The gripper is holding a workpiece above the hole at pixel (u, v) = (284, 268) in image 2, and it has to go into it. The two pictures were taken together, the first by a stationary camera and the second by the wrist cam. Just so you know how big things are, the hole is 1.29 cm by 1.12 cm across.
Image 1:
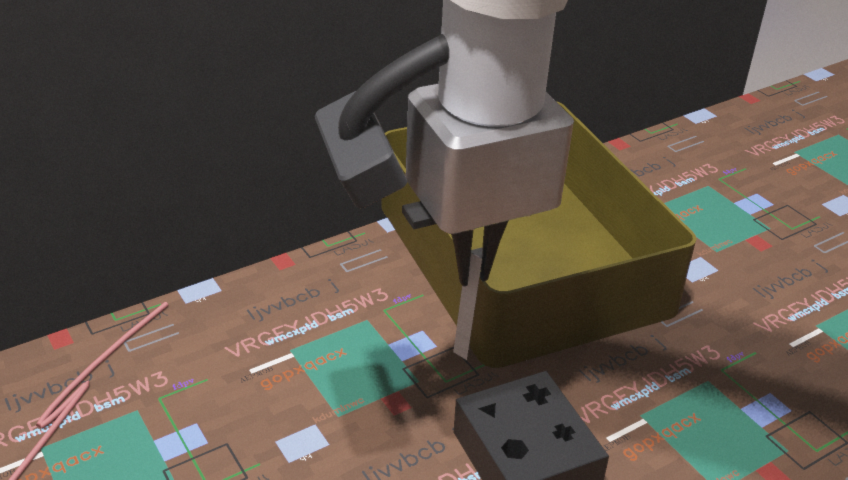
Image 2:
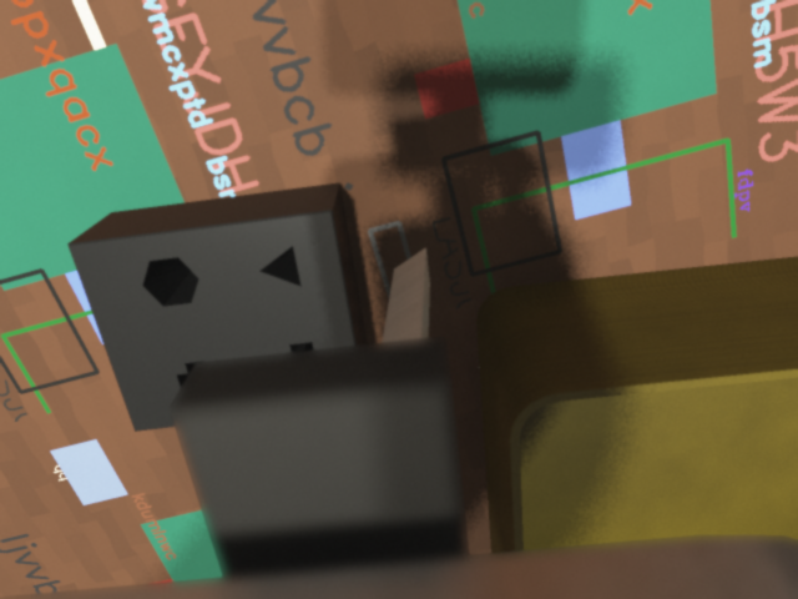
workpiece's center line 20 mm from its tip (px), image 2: (414, 298)
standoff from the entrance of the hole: 0.0141 m
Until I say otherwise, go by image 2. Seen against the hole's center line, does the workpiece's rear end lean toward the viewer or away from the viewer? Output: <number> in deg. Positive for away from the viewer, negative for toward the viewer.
2.0
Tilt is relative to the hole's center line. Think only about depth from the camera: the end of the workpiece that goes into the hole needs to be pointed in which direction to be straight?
Away from the camera
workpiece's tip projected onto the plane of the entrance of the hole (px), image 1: (461, 369)
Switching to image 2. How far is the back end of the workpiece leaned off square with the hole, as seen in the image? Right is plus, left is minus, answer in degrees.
-3.9°
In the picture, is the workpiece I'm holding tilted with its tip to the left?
No
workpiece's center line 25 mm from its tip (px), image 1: (466, 326)
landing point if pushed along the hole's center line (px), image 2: (414, 248)
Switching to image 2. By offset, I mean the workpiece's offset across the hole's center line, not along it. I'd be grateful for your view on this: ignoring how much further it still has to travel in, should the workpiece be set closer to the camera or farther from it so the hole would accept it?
farther
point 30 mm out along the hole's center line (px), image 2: (266, 312)
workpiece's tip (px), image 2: (416, 266)
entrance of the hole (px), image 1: (489, 409)
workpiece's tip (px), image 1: (462, 353)
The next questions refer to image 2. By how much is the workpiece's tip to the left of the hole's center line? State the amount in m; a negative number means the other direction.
-0.0362
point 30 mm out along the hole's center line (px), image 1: (492, 375)
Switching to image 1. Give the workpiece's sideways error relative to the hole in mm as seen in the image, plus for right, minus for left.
-19.9 mm
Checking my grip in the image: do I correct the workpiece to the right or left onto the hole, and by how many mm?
Right, 19.9 mm
